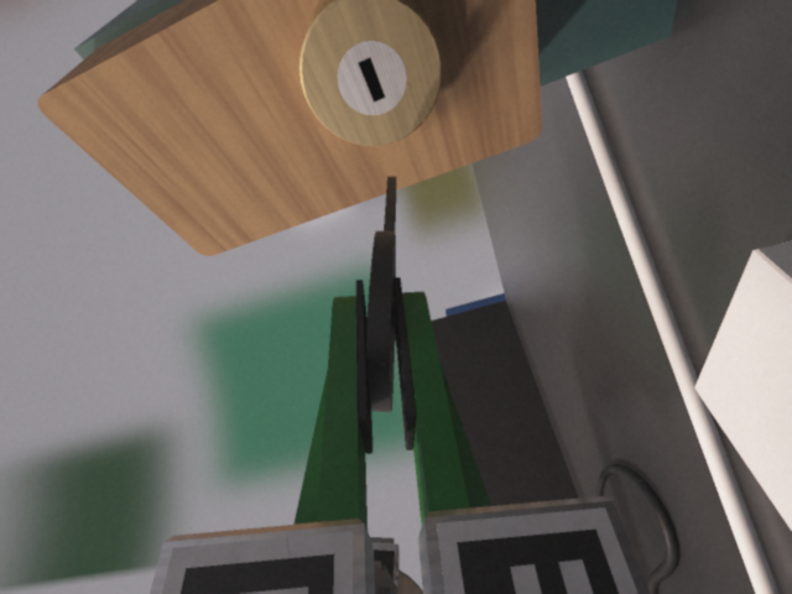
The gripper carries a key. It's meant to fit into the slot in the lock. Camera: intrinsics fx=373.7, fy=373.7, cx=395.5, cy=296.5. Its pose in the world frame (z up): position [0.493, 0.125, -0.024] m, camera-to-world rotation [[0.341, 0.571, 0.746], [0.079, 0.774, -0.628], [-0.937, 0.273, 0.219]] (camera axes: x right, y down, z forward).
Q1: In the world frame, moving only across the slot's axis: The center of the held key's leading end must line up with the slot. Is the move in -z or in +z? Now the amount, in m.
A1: -z, 0.0030 m
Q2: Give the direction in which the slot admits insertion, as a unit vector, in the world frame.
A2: [0.00, -1.00, 0.00]
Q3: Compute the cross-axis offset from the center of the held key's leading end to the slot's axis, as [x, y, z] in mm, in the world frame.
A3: [-17.8, 0.0, -3.0]
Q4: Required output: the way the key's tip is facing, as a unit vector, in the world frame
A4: [0.00, -0.99, -0.11]
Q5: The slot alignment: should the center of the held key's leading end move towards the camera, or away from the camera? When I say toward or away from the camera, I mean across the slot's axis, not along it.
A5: towards
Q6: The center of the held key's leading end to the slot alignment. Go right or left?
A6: left
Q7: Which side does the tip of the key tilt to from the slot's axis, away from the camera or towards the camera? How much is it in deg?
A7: towards, 2°
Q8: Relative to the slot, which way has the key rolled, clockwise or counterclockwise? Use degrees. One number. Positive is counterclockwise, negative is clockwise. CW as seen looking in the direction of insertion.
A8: -20
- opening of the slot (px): [372, 80]
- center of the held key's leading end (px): [392, 181]
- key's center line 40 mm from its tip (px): [383, 346]
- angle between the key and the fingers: 7°
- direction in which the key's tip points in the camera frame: [0.03, -0.80, 0.60]
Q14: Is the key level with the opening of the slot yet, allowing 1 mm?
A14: no
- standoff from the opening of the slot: 0.0058 m
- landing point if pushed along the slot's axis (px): [390, 166]
